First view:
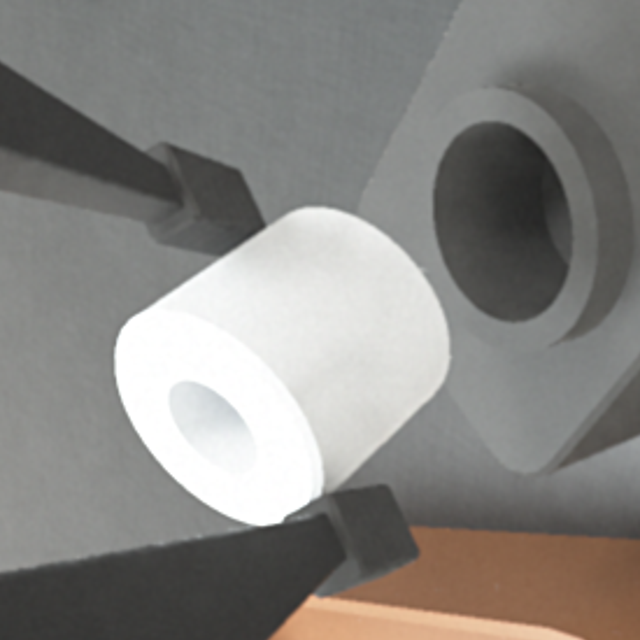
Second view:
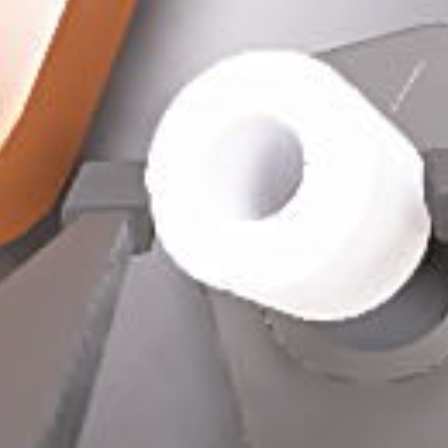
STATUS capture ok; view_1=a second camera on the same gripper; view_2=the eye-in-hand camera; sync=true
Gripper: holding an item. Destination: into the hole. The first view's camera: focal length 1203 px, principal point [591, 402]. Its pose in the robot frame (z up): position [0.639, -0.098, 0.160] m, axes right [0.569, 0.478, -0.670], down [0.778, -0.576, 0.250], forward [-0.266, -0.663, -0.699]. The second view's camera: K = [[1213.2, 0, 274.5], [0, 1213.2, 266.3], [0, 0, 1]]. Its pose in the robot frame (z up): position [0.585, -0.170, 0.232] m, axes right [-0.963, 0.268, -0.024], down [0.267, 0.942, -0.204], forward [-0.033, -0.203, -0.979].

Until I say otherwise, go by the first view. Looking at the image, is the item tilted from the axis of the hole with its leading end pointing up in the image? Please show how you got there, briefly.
Leading end at [353, 312]
20 mm back along its center line: [252, 394]
If it were straight, that would be at [217, 345]
The difference has a component of 55.7 px down in the image
At about 8.45 px/mm, that's 55.7 / 8.45 = 6.6 mm
Its rear end leans asin(6.6 / 20) = 19° that way, so its leading end points up in the image
Final answer: yes

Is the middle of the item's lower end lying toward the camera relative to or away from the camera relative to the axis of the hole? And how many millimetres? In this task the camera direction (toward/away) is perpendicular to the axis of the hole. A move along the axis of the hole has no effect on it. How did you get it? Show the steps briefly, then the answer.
The first view: leading end at [353, 312], hole at [499, 223]
The second view: leading end at [328, 214], hole at [372, 261]
Let g be the gap along the axis, d the offset away from the first view's camera, and s the offset downward in the first view
s ≈ 7.5 mm
In the first view it looks 20.9 mm out along the axis: 0.74 g + 0.68 d - 0.02 s = 20.9
In the second view it looks 4.8 mm out along the axis: 0.22 g + 0.98 d + 0.04 s = 4.8
Solving: g = 30.5 mm, d = -2.3 mm
Final answer: 2.3 mm toward

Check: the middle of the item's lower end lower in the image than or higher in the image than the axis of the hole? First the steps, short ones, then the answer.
Leading end at [353, 312], hole at [499, 223]
Gap along the axis ≈ 30.5 mm
Pushed straight in, it lands at [519, 271]
Its miss has a component of 50.9 px down in the image
Scale that way ≈ 6.81 px/mm
Offset = 50.9 / 6.81 = 7.5 mm
Final answer: lower

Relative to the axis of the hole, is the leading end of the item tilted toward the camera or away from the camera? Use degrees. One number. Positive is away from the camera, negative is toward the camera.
8
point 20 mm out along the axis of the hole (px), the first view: [393, 245]
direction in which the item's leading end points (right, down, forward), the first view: [0.46, -0.55, 0.70]
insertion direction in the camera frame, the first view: [0.67, -0.25, 0.70]
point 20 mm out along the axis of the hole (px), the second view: [380, 233]
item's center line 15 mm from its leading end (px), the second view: [289, 190]
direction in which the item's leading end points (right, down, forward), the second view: [0.37, 0.17, 0.91]
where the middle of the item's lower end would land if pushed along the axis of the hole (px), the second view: [325, 260]
